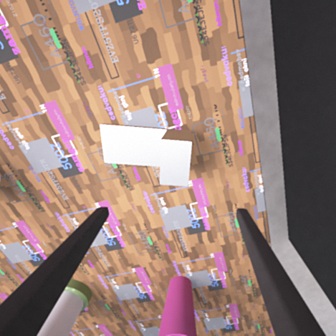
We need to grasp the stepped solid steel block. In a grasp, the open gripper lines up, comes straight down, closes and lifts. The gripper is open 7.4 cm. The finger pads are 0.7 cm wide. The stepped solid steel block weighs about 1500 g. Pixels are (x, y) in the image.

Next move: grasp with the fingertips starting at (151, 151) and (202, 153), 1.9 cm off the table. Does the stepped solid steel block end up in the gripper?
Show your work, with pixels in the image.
Way in: clear.
The fingers overlap it by 4.7 cm from their tips.
Width at the pads: 3.5 cm
Once gripped, the pads press on it head-on.
Weight: about 1500 g
Center of mass: (164, 152), 1.7 cm horizontally from the middle of where it's gripped
The pads can hold that.
Answer: Yes
